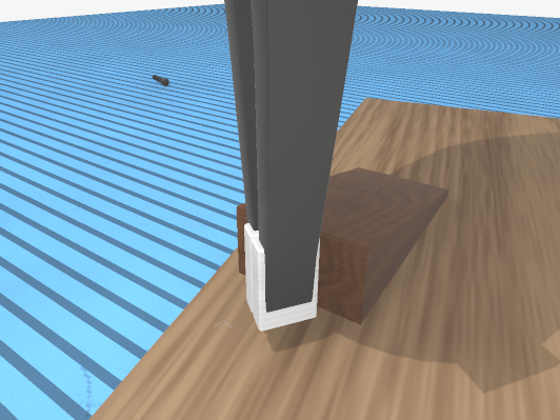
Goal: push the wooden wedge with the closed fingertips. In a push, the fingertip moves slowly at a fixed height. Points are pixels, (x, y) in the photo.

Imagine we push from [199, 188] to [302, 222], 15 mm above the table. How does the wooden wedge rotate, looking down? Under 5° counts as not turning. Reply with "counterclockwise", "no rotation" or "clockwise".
counterclockwise
